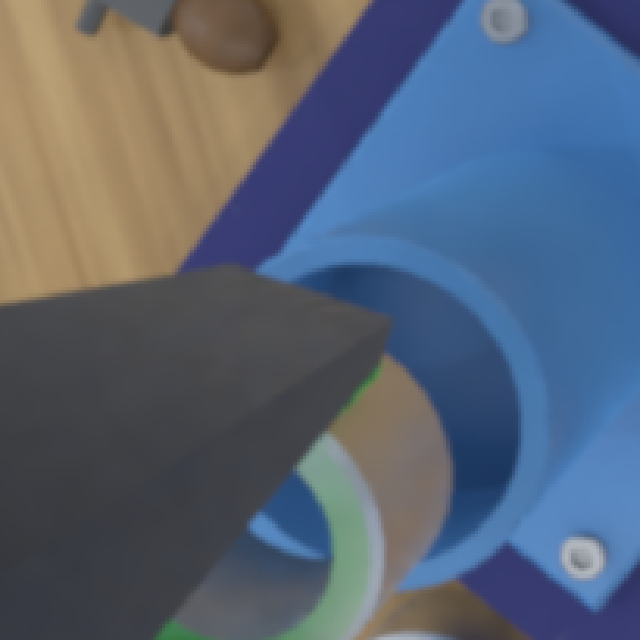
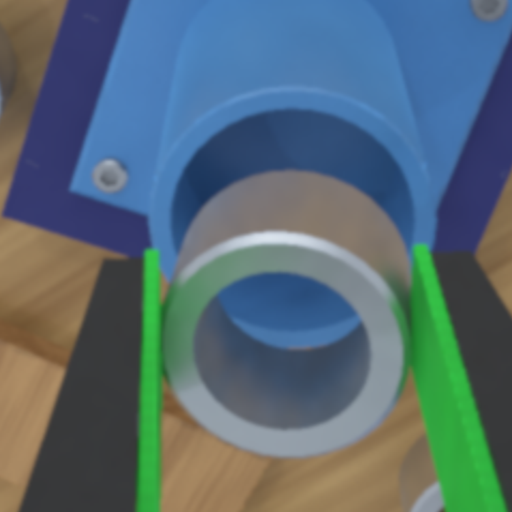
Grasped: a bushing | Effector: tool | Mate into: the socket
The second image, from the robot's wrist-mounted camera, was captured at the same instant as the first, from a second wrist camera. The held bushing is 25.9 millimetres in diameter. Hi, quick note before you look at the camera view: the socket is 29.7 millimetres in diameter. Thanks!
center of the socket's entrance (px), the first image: (369, 417)
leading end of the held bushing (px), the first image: (309, 462)
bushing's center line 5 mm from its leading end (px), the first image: (285, 484)
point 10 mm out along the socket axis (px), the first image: (330, 447)
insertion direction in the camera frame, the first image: [0.12, -0.17, 0.98]
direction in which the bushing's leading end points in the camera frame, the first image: [0.15, -0.25, 0.96]
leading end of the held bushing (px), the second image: (293, 277)
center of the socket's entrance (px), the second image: (291, 223)
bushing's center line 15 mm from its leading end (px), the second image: (282, 344)
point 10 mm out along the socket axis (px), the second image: (293, 259)
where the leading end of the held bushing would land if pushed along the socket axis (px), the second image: (292, 222)
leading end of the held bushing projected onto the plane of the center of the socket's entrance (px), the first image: (368, 416)

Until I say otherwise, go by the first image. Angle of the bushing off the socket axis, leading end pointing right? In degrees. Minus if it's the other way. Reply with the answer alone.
2

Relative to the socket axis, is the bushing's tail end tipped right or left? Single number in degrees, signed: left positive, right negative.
2
